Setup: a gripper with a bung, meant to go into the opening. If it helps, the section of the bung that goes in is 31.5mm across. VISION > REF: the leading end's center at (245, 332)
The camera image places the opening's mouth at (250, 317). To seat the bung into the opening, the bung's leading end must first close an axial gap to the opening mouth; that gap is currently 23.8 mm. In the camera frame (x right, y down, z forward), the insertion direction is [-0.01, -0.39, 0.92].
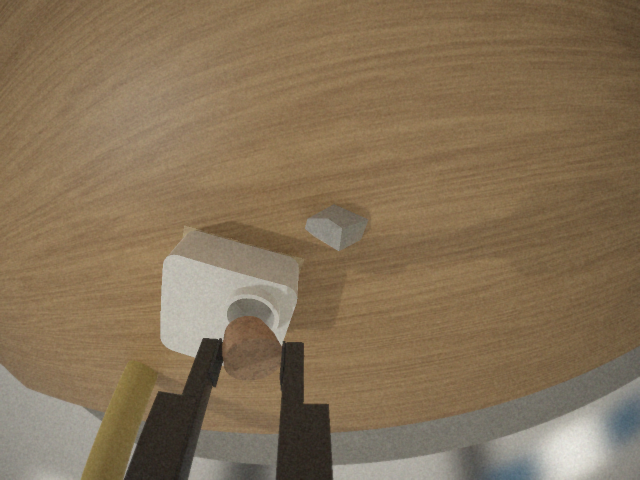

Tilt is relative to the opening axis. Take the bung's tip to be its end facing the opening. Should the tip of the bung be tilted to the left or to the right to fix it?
The tip should be tilted to the right.
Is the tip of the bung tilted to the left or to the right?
The tip is tilted to the left.
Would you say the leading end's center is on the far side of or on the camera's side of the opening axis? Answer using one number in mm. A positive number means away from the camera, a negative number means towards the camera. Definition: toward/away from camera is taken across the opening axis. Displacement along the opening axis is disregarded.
-8.0
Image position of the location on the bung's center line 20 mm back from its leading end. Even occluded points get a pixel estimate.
(253, 356)
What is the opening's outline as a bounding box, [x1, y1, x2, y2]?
[226, 298, 274, 335]
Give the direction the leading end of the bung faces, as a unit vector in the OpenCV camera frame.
[-0.36, -0.41, 0.84]
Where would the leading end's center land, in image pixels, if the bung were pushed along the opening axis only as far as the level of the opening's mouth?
(251, 308)
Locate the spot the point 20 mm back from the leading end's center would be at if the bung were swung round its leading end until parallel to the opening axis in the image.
(239, 356)
